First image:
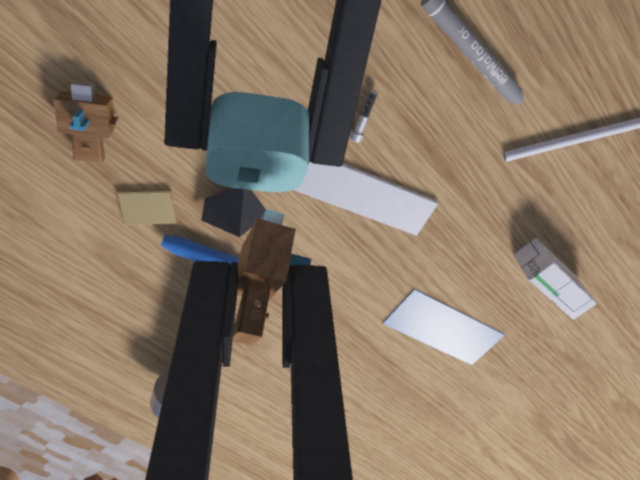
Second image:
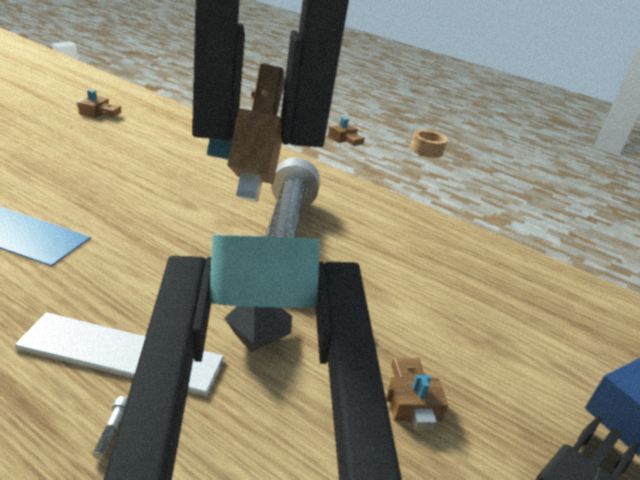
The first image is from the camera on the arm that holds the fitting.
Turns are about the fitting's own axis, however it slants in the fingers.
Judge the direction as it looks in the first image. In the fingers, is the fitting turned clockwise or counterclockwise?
Clockwise

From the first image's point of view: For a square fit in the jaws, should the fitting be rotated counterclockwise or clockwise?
Counterclockwise
